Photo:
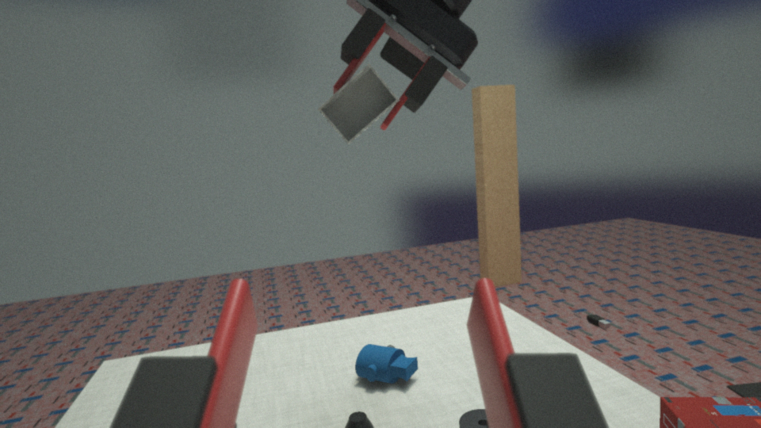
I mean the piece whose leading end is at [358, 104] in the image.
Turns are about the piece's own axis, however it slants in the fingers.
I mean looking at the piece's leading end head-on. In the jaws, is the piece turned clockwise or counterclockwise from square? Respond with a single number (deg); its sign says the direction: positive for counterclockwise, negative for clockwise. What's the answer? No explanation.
-14.2
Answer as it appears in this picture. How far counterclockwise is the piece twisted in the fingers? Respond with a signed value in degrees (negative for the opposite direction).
-14.2
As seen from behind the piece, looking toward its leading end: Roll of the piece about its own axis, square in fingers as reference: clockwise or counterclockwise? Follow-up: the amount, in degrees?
14.2° counterclockwise
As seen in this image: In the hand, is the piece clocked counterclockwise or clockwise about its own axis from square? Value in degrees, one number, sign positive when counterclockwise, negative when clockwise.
-14.2
